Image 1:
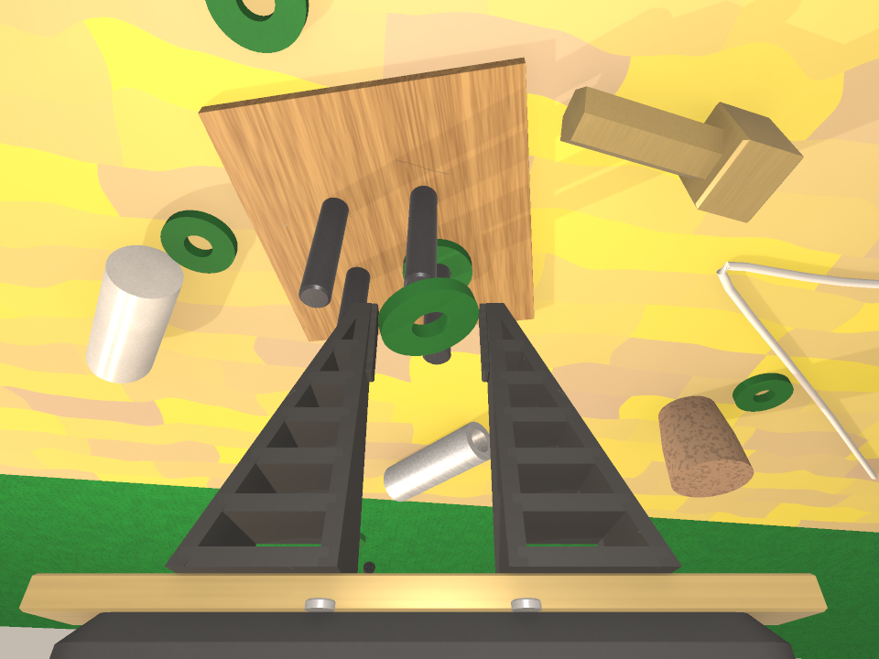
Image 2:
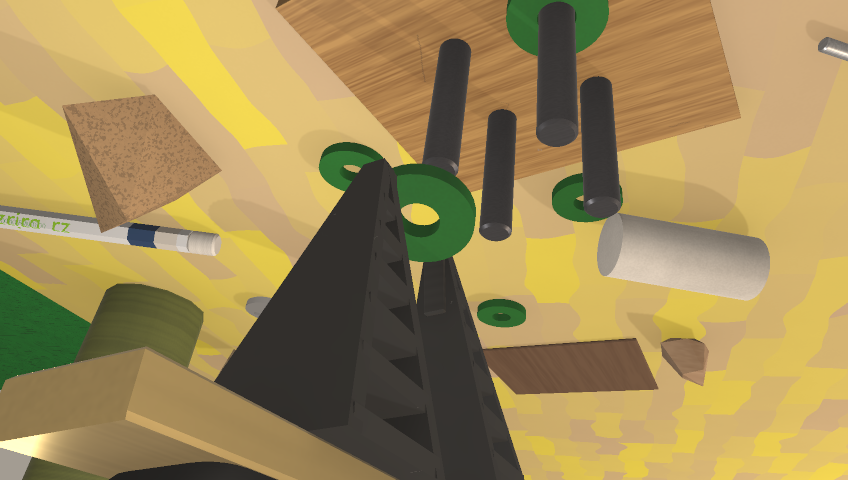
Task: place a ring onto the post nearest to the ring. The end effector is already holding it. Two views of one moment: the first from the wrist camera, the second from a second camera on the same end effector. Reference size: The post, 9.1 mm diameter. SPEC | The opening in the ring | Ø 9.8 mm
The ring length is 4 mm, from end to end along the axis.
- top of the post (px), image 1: (420, 286)
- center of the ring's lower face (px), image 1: (426, 312)
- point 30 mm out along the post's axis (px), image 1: (416, 371)
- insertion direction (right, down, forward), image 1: [0.00, -0.73, 0.68]
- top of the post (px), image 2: (439, 171)
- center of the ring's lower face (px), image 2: (421, 208)
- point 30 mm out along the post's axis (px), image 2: (425, 278)
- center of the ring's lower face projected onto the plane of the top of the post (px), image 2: (427, 167)
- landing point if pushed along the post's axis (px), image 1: (427, 280)
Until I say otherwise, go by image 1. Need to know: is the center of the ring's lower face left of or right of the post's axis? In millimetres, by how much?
2 mm right
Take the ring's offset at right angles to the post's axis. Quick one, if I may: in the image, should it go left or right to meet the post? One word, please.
left
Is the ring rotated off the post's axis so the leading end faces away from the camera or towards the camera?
towards
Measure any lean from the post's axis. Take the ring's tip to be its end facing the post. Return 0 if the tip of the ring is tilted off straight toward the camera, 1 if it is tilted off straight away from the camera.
0
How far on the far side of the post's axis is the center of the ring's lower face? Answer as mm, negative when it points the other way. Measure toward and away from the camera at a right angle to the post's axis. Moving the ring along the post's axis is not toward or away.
-3
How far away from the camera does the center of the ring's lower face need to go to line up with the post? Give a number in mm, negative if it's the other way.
3
